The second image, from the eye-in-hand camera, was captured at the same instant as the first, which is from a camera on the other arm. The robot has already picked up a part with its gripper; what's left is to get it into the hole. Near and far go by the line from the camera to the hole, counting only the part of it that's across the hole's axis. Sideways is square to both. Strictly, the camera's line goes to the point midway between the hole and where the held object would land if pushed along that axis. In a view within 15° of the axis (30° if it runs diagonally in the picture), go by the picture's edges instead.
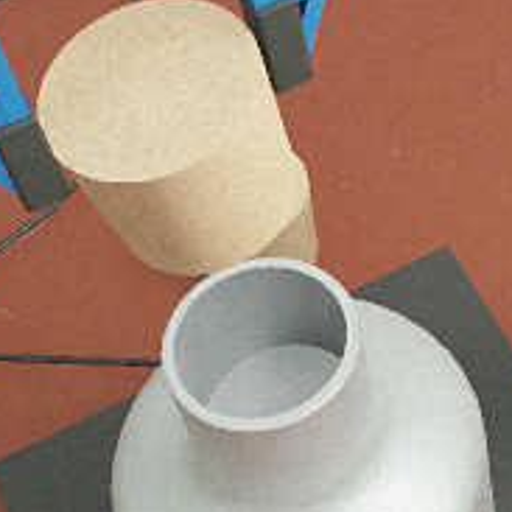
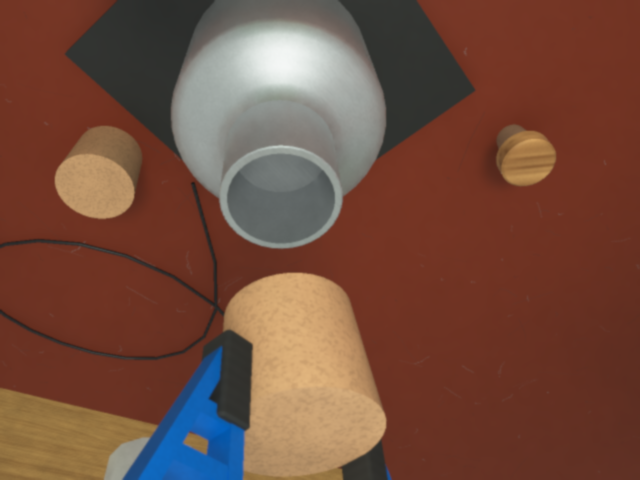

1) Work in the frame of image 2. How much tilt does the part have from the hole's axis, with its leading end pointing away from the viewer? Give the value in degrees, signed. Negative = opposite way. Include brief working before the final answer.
Leading end at [288, 317]
30 mm back along its center line: [301, 431]
If it were straight, that would be at [291, 425]
The difference has a component of 6.8 px away from the viewer
At about 2.91 px/mm, that's 6.8 / 2.91 = 2.3 mm
Its tail end leans asin(2.3 / 30) = 4° that way, so its leading end points toward the viewer
So: -4
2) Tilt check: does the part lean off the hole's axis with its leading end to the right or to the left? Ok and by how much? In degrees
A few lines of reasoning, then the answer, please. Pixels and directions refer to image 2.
Leading end at [288, 317]
30 mm back along its center line: [301, 431]
If it were straight, that would be at [291, 425]
The difference has a component of 9.8 px to the right
At about 4.97 px/mm, that's 9.8 / 4.97 = 2.0 mm
Its tail end leans asin(2.0 / 30) = 4° that way, so its leading end points to the left
So: 4° left
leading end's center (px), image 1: [207, 194]
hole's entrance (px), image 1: [260, 340]
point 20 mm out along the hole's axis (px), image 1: [242, 284]
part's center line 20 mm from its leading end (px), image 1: [171, 127]
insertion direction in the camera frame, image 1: [0.03, 0.62, 0.79]
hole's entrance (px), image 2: [281, 201]
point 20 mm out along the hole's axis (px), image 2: [282, 240]
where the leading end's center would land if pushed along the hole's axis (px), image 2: [285, 201]
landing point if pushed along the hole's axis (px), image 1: [258, 345]
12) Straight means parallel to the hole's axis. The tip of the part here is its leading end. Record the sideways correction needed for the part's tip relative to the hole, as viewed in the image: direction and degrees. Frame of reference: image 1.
Left, 6°
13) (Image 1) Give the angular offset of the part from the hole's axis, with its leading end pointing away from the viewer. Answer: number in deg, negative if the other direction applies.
1
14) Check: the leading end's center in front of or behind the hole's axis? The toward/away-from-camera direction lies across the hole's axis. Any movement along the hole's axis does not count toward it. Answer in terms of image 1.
in front
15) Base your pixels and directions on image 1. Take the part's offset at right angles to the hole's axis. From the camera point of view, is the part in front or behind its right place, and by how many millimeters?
In front, 1.0 mm
